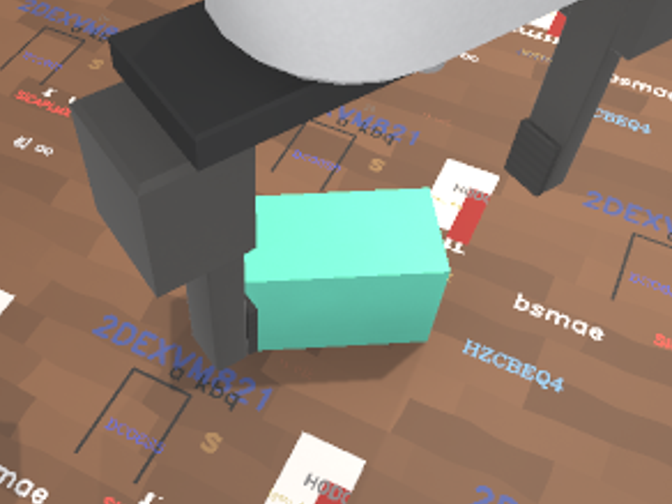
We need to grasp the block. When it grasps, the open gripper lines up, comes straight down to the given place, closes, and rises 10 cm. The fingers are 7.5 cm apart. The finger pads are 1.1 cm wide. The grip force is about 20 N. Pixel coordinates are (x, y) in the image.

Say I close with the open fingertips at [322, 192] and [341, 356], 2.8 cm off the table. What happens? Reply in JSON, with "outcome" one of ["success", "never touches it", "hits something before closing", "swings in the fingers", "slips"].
{"outcome": "success"}
